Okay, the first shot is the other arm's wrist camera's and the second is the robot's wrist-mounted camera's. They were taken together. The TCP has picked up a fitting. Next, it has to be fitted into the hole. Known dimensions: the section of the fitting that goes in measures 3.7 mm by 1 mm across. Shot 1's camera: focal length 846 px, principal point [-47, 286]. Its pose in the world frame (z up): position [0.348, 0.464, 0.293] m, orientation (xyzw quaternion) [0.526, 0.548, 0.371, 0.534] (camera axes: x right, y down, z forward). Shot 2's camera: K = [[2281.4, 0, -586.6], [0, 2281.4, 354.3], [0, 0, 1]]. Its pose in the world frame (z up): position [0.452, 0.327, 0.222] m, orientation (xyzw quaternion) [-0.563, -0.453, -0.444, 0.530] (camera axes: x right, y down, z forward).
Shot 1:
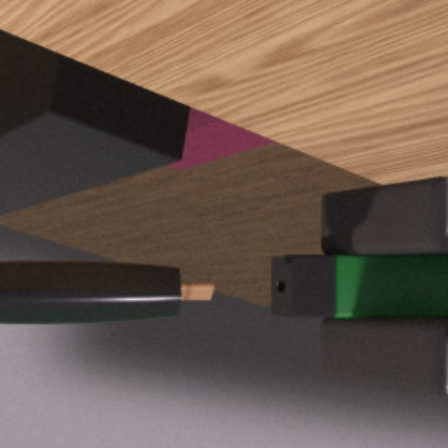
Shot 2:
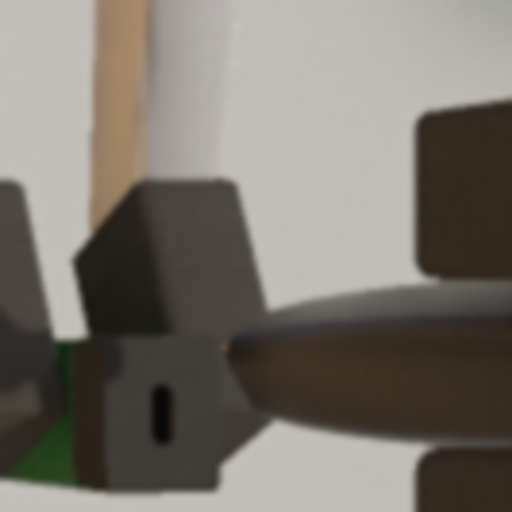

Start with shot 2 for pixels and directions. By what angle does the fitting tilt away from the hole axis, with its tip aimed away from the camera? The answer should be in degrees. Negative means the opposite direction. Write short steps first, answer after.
Tip at [242, 364]
20 mm back along its center line: [413, 363]
If it were straight, that would be at [411, 363]
The difference has a component of 1.6 px away from the camera
At about 16.12 px/mm, that's 1.6 / 16.12 = 0.1 mm
Its tail end leans asin(0.1 / 20) = 0° that way
Answer: 0

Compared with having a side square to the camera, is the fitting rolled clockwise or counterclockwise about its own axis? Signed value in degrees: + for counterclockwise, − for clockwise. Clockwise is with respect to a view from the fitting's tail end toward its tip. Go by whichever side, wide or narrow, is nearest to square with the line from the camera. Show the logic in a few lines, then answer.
Across its tip, its midline runs from [228, 340] to [255, 387]
Square to the camera, that would run from [241, 336] to [242, 391]
So it's rolled about 32° counterclockwise
Answer: 32

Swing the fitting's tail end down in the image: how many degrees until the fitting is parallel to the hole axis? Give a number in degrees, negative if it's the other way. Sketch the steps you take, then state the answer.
Tip at [242, 364]
20 mm back along its center line: [413, 363]
If it were straight, that would be at [411, 363]
The difference has a component of 0.5 px down in the image
At about 17.26 px/mm, that's 0.5 / 17.26 = 0.0 mm
Its tail end leans asin(0.0 / 20) = 0° that way
Answer: 0

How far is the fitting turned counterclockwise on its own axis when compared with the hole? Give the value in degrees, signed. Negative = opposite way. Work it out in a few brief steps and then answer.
Across its tip, its midline runs from [228, 340] to [255, 387]
Matched to the hole, that would run from [241, 336] to [242, 391]
So it's rolled about 31° counterclockwise
Answer: 31

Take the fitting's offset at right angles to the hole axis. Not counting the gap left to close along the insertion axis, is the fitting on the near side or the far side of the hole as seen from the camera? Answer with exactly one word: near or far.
far
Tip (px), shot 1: [211, 291]
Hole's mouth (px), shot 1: [280, 286]
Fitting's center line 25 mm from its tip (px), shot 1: [30, 292]
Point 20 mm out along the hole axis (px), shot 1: [136, 286]
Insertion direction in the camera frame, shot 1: [0.99, 0.00, -0.13]
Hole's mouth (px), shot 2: [162, 414]
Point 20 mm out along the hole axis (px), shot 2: [309, 421]
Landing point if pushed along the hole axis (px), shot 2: [172, 364]
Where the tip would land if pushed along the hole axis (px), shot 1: [287, 291]
